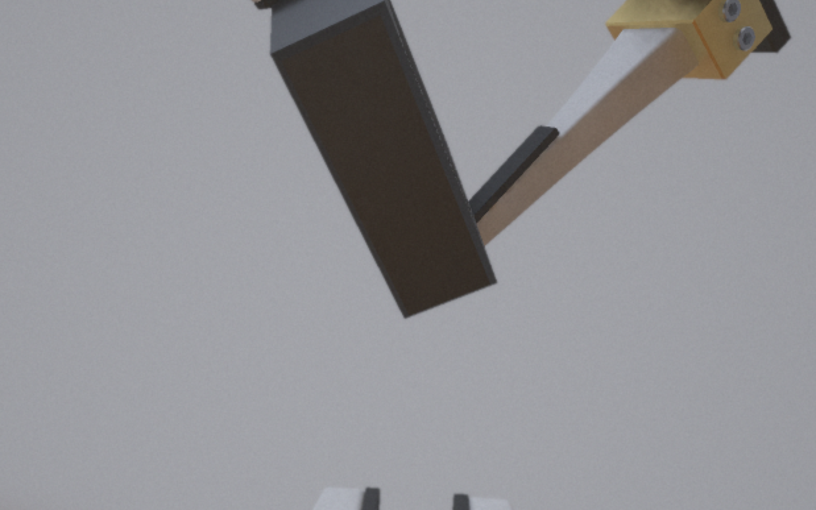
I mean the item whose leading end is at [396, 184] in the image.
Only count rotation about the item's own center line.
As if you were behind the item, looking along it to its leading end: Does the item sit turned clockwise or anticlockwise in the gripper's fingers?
anticlockwise

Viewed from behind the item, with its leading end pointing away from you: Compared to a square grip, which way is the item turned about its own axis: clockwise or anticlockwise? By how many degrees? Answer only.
anticlockwise, 15°
